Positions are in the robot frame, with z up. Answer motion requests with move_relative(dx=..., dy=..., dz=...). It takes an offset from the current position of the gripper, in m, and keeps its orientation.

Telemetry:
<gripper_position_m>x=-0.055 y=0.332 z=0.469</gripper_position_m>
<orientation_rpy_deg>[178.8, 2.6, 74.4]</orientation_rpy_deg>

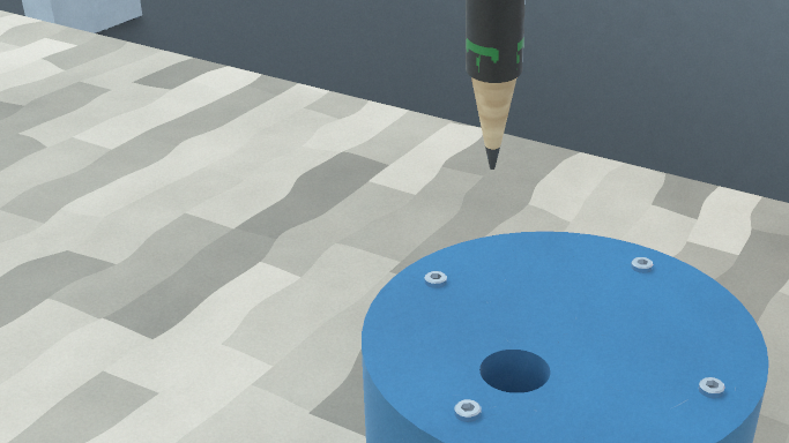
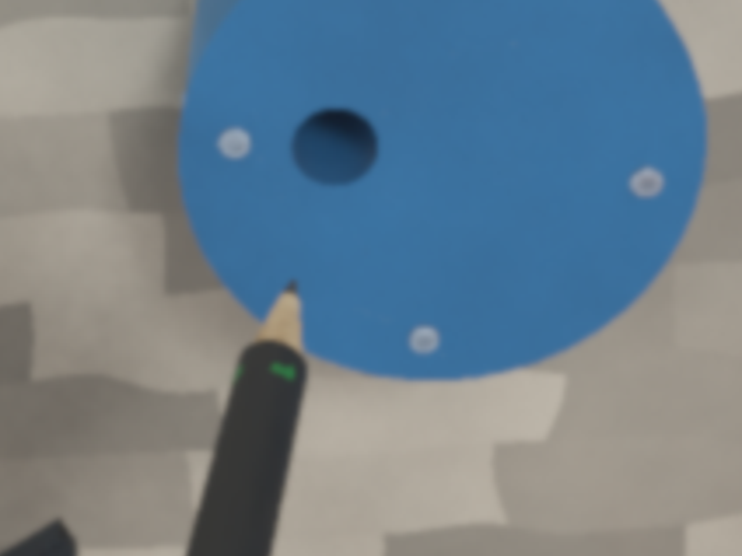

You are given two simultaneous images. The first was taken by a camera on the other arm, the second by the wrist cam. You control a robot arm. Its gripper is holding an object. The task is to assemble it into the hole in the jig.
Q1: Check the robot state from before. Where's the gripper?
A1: x=-0.055 y=0.332 z=0.469
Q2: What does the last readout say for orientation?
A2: [178.8, 2.6, 74.4]
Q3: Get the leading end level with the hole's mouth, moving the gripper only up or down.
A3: move_relative(dx=0.000, dy=0.000, dz=-0.040)
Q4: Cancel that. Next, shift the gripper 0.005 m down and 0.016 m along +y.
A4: move_relative(dx=0.000, dy=0.016, dz=-0.005)
